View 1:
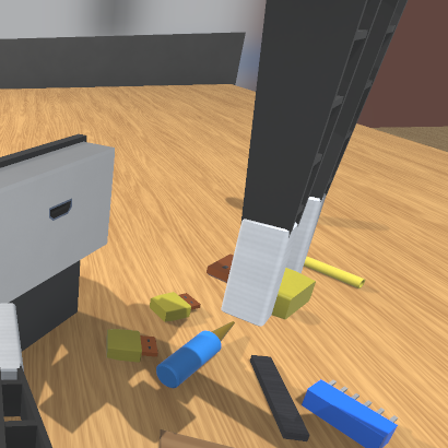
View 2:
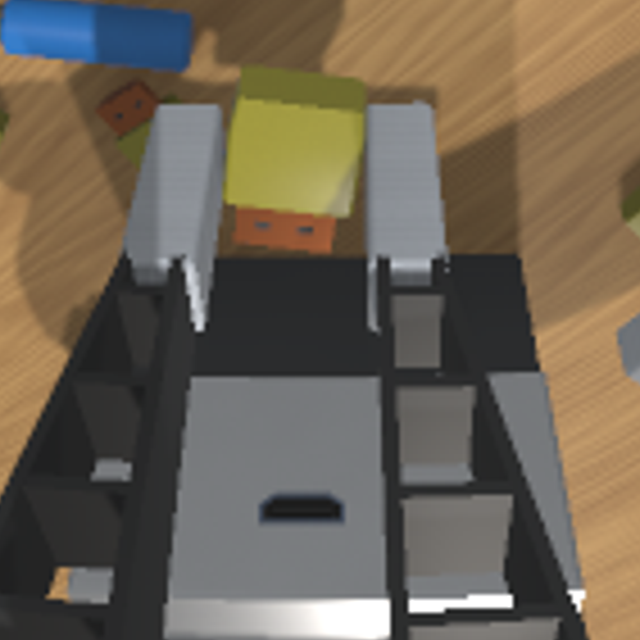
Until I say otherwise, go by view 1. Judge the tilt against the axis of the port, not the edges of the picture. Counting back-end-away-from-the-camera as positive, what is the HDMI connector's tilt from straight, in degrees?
-8 degrees

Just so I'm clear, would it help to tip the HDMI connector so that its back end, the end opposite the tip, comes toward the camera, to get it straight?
No

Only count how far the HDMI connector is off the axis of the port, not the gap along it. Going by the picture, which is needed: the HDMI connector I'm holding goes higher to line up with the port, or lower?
higher

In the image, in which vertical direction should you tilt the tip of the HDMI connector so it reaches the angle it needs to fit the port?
Down

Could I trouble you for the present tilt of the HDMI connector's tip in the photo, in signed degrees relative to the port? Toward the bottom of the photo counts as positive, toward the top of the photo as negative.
-4°

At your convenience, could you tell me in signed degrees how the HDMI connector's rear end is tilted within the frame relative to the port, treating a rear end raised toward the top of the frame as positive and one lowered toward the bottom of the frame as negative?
-4°
